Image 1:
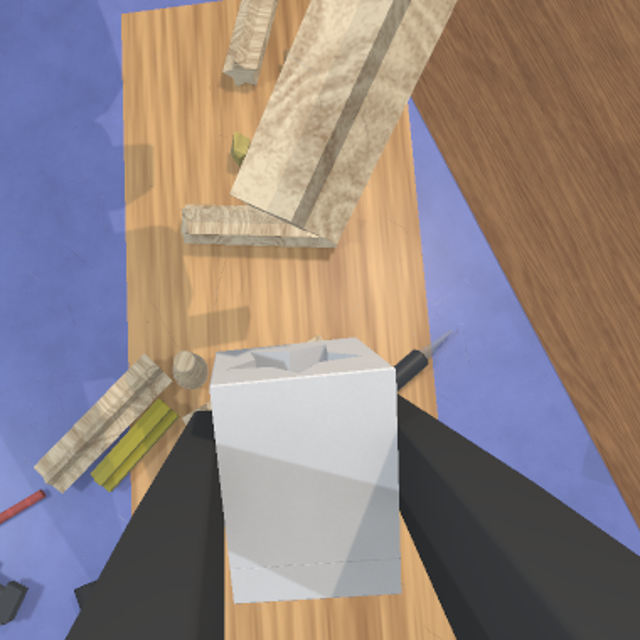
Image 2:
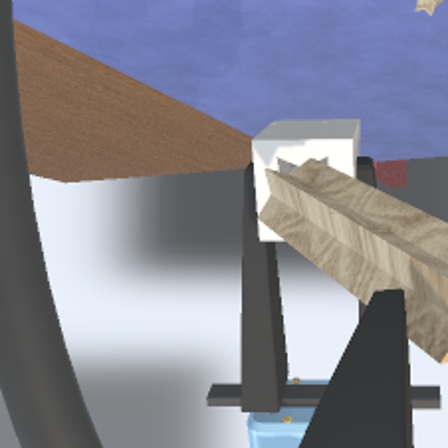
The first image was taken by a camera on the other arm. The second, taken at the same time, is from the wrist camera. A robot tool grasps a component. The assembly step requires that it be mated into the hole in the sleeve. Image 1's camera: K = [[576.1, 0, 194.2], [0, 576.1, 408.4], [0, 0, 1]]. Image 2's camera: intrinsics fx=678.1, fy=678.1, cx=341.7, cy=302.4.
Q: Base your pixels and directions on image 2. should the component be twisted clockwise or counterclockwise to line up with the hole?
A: clockwise
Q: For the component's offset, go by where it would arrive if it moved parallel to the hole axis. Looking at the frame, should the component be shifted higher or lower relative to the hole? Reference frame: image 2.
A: Lower
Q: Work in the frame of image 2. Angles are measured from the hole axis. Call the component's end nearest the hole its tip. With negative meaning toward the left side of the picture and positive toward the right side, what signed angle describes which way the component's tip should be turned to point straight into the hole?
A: +30°
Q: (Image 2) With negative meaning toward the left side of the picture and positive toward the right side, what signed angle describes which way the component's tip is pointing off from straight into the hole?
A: -30°
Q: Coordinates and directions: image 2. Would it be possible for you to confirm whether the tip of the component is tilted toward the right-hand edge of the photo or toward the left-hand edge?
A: It is tilted toward the left-hand edge.
